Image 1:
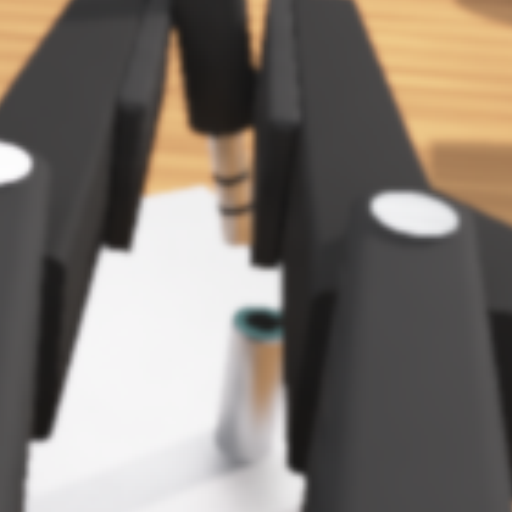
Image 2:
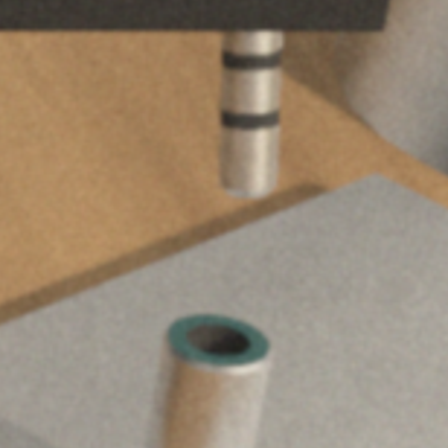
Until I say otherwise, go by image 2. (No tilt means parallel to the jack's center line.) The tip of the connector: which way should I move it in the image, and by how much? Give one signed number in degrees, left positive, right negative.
9°

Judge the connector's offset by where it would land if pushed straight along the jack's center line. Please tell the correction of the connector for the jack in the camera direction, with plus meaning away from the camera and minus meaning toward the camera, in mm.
-4 mm

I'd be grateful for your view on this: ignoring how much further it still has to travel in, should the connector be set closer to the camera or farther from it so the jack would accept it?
closer

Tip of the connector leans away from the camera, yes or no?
No

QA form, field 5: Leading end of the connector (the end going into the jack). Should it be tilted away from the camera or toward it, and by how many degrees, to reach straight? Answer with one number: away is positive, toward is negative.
11°
